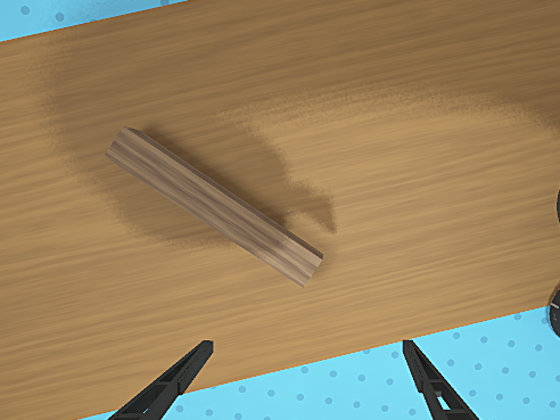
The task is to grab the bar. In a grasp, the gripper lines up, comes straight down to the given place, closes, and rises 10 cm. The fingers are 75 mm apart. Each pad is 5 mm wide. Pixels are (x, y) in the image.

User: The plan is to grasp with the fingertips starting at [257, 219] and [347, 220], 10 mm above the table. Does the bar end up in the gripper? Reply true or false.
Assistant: false
